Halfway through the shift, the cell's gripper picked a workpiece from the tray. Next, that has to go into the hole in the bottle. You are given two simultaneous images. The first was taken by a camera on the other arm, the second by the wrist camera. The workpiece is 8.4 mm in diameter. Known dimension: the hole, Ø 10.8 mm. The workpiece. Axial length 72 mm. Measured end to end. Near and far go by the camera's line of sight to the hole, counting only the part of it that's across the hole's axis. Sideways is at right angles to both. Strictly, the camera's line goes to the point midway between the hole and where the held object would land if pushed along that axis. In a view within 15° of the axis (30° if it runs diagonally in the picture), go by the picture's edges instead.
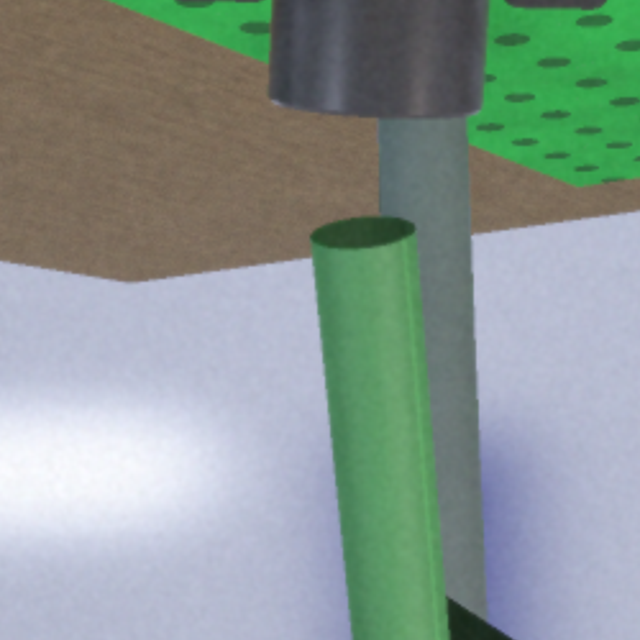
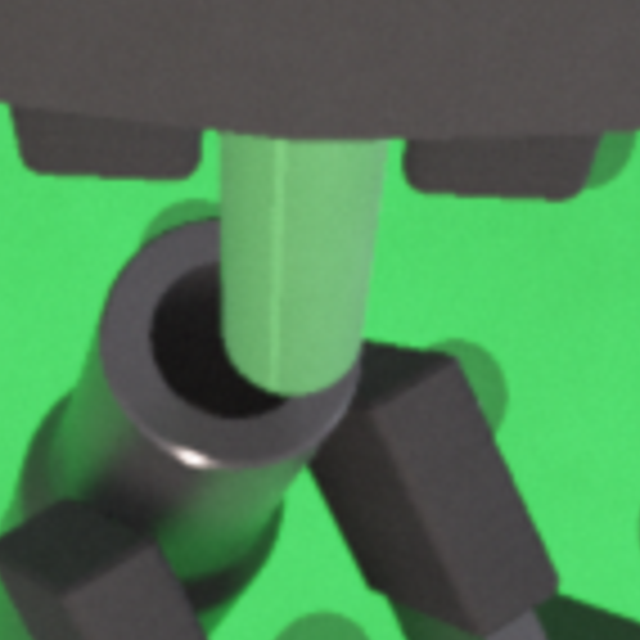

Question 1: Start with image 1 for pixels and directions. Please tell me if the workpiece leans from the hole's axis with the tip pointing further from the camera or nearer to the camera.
Nearer

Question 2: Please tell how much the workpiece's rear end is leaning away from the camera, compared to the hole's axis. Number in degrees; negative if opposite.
+6
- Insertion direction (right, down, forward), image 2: [-0.16, 0.29, 0.94]

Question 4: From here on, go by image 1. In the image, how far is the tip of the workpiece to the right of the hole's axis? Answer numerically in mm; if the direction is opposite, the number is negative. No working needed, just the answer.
-0.4
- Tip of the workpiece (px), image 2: [293, 328]

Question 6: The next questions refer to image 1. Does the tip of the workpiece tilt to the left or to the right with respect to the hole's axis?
Left

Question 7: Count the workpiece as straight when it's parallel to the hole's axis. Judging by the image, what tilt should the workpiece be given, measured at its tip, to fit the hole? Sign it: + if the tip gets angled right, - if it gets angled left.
8°
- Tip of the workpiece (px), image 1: [362, 232]
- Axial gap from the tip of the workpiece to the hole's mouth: 9.8 mm
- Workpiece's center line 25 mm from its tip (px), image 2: [302, 161]

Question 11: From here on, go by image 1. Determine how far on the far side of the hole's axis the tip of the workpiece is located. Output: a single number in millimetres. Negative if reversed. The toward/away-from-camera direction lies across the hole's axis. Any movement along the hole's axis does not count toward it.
-3.2

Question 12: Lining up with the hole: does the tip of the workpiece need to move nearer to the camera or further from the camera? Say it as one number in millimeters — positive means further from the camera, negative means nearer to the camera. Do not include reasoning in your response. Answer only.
+3.2
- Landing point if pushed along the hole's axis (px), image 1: [369, 110]
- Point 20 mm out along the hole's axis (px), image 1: [362, 345]
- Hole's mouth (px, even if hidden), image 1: [375, 105]
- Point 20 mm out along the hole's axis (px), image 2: [290, 227]
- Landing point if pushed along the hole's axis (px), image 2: [264, 376]
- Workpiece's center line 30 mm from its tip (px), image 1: [393, 565]
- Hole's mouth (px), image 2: [232, 339]
